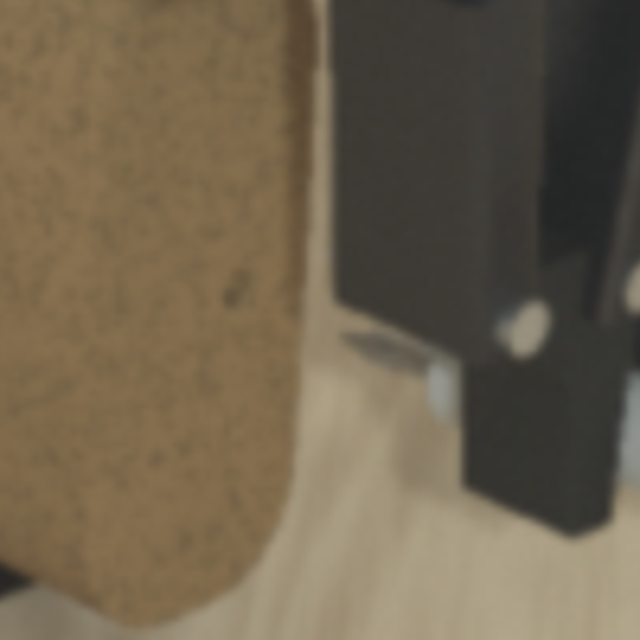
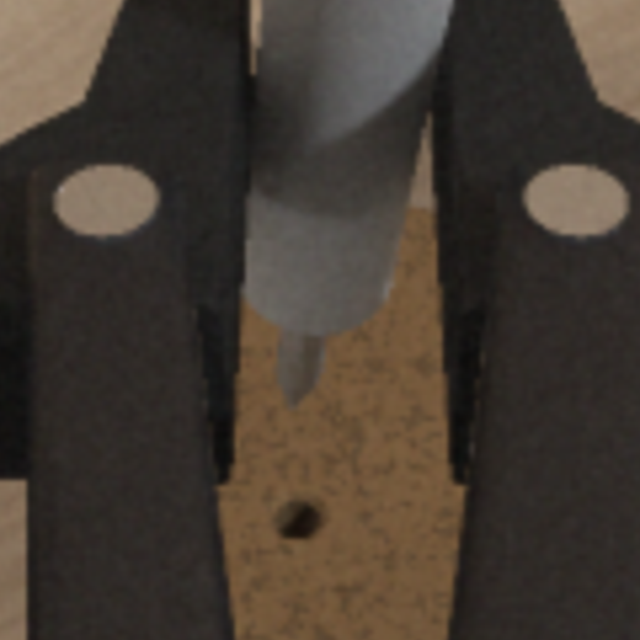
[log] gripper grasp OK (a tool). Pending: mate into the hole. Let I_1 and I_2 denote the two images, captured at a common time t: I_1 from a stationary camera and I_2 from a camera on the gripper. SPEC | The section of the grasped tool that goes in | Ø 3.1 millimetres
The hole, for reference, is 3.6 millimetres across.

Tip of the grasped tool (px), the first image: (341, 336)
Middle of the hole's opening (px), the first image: (239, 291)
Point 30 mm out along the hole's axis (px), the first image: (474, 393)
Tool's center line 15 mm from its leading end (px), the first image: (450, 371)
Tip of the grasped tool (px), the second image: (292, 407)
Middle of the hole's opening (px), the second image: (296, 515)
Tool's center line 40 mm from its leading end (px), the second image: (352, 22)
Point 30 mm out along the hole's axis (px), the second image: (287, 246)
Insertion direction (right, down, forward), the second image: [0.00, 0.82, 0.57]
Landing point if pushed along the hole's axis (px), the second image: (296, 514)
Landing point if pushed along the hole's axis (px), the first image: (239, 292)
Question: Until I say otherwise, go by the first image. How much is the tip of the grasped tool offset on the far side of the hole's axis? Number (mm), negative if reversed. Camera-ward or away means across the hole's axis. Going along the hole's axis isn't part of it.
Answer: 0.0
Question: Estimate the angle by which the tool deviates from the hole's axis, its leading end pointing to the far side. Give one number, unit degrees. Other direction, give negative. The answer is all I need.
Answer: 9
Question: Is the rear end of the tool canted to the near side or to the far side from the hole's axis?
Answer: Near side
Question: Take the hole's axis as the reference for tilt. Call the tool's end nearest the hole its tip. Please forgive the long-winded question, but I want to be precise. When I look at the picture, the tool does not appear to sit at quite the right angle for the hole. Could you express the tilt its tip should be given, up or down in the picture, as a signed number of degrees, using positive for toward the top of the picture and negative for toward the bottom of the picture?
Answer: +4°
